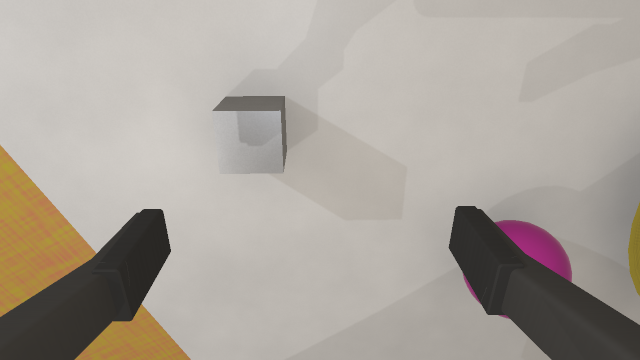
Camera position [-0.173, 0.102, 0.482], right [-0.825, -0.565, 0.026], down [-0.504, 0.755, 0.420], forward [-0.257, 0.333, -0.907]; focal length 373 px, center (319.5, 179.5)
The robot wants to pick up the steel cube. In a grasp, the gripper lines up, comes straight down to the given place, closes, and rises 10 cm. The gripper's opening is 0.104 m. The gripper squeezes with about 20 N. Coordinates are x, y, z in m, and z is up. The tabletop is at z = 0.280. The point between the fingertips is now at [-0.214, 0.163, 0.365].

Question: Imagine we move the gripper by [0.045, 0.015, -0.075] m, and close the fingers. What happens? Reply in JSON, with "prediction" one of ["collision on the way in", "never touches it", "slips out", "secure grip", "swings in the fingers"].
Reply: {"prediction": "secure grip"}
